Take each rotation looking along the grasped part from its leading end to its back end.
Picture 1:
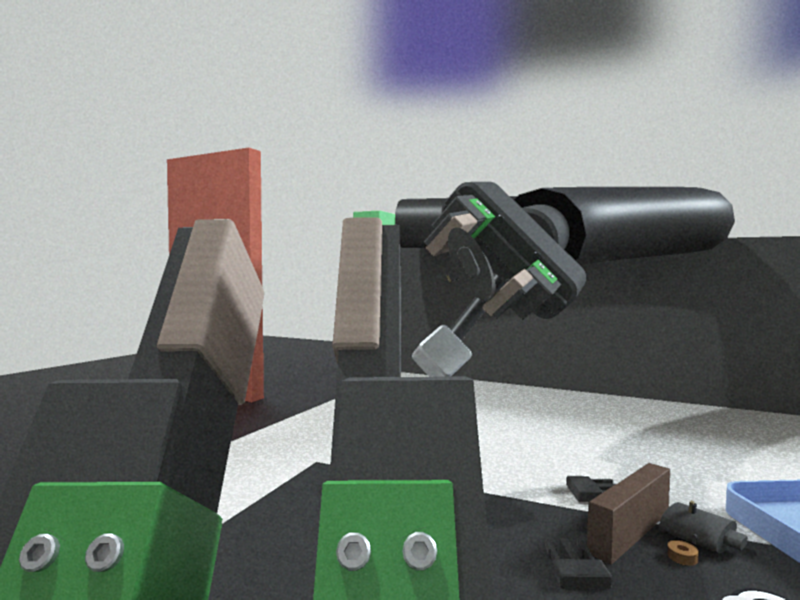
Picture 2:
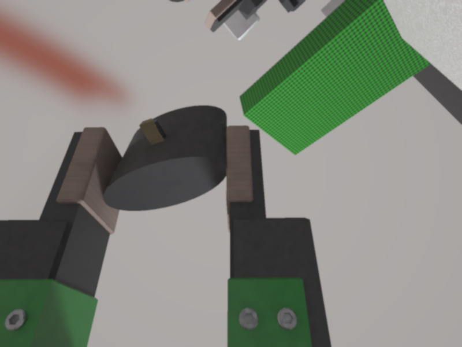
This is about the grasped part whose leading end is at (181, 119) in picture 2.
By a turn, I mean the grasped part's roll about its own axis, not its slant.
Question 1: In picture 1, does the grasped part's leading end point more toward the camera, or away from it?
toward
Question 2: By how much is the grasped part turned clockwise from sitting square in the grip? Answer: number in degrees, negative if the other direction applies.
19
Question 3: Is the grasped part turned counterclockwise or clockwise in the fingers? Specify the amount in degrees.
19 degrees clockwise
